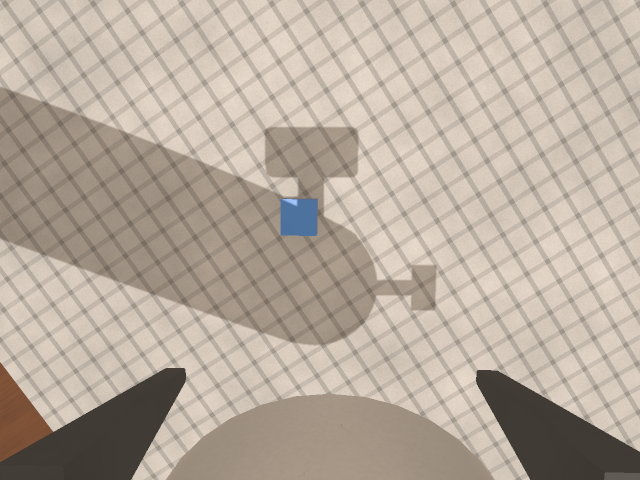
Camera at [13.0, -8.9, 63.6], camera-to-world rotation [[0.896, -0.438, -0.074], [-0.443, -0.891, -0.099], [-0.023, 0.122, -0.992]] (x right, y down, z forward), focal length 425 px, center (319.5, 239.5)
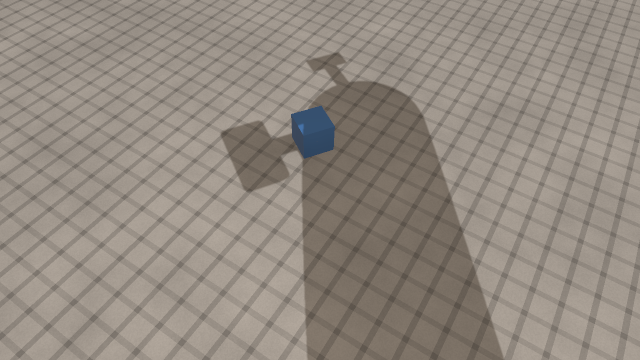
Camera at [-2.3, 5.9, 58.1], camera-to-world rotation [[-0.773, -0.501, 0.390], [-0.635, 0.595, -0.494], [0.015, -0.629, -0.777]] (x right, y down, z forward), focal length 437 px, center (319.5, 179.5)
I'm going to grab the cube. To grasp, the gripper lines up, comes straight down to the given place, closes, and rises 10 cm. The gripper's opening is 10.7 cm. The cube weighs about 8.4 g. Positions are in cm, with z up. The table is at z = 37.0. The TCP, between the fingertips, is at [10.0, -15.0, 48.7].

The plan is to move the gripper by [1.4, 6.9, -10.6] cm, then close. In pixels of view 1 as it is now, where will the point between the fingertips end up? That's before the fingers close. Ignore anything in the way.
[299, 188]

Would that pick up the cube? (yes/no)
no
